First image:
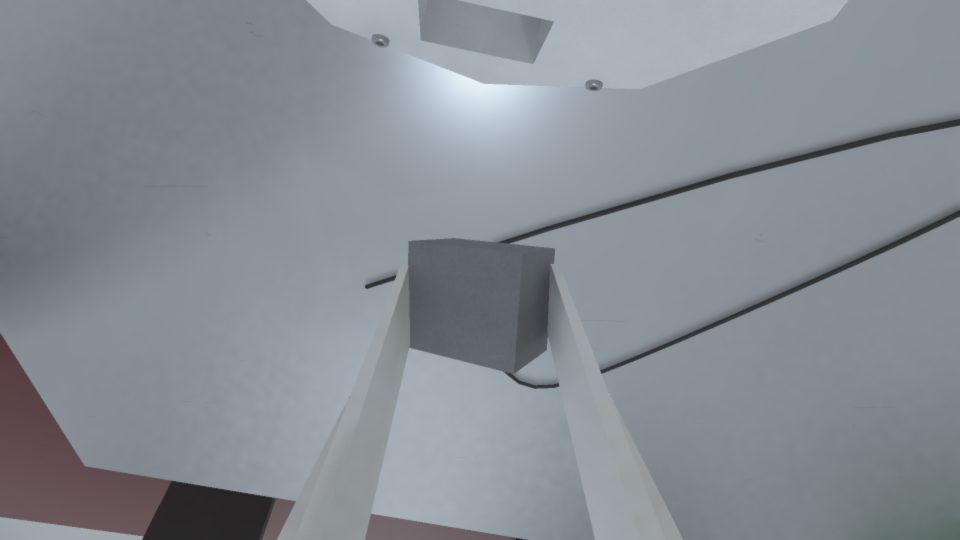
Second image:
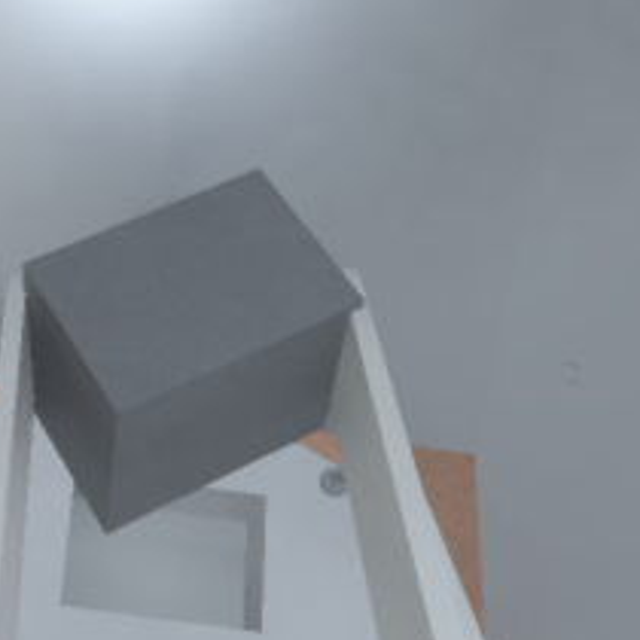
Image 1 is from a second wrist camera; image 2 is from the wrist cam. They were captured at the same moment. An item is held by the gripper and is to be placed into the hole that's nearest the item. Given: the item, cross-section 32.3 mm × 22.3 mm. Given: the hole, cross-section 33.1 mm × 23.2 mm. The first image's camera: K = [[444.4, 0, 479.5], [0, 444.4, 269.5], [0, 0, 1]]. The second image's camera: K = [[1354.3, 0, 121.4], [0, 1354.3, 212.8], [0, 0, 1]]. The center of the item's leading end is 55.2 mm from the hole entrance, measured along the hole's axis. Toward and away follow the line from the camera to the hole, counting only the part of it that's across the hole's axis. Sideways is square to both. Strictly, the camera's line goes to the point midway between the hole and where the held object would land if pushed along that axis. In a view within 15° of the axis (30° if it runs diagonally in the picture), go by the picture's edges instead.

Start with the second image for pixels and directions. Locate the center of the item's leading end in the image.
(173, 411)

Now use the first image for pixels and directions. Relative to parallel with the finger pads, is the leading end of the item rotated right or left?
Right

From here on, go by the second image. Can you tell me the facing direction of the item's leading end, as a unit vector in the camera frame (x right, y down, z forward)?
[-0.05, 0.63, 0.77]

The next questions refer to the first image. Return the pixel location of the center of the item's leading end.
(483, 244)

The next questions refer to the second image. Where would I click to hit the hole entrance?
(166, 548)

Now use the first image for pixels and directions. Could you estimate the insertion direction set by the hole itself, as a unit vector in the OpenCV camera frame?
[0.16, -0.99, 0.00]

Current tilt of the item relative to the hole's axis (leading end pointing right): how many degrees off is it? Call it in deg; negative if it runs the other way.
-6

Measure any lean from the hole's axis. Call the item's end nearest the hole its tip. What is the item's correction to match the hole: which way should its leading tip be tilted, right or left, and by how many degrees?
Right, 6 degrees

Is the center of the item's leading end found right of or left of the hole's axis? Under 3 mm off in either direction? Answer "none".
Right

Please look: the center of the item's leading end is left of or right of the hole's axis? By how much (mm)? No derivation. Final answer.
Right, 9.3 mm

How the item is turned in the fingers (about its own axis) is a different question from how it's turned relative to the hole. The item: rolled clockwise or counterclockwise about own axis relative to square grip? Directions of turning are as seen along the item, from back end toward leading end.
Counterclockwise

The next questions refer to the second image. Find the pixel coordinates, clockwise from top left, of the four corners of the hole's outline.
(75, 468), (266, 495), (261, 632), (59, 605)

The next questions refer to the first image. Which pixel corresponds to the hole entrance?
(481, 31)

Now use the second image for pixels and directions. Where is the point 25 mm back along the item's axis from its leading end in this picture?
(190, 300)

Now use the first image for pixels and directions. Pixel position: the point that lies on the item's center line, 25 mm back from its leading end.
(477, 335)

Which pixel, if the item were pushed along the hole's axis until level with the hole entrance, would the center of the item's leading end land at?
(516, 39)

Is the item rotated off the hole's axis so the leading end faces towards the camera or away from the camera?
Towards

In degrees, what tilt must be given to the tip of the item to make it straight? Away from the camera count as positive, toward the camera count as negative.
+8°

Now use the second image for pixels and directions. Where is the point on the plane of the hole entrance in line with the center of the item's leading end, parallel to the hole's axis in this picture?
(110, 541)

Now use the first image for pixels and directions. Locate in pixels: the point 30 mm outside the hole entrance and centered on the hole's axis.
(463, 144)

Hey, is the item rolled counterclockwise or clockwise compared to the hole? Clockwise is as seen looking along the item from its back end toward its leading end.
Counterclockwise

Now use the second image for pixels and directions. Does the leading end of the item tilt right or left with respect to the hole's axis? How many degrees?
Right, 9°
